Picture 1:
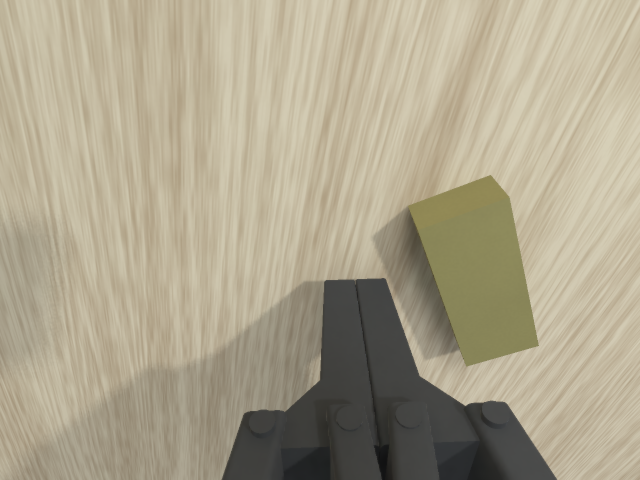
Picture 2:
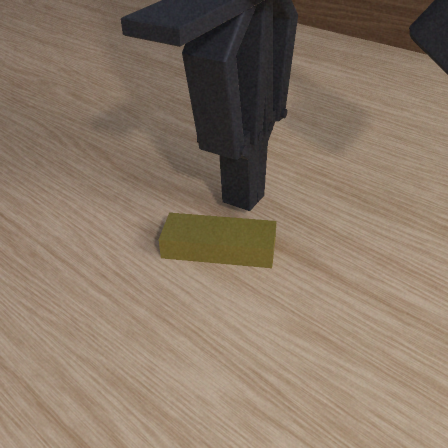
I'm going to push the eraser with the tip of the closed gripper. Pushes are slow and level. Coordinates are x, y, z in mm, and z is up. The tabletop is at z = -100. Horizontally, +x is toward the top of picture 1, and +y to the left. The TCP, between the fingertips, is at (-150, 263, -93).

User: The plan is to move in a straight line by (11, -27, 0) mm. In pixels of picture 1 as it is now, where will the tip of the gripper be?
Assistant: (461, 268)

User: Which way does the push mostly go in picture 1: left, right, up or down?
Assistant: right

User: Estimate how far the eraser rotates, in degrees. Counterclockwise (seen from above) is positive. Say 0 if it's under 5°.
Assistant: -22
